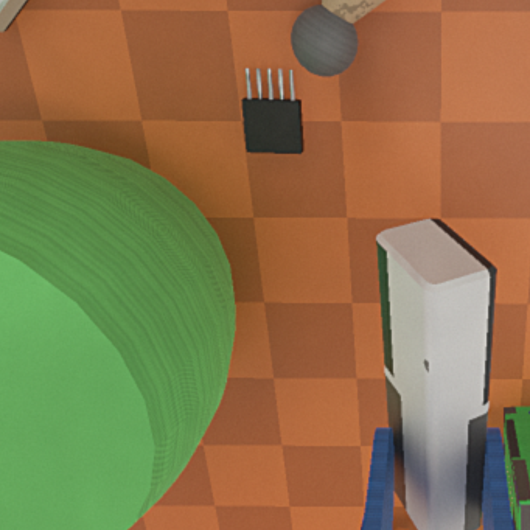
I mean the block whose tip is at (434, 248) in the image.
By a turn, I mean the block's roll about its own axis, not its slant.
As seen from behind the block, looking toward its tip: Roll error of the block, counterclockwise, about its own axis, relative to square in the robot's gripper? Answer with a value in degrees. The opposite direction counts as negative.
-29
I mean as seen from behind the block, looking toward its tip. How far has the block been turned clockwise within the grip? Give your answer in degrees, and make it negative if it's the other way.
29
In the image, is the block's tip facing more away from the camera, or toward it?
toward
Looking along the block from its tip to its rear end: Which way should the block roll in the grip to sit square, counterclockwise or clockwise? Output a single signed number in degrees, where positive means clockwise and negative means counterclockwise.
29
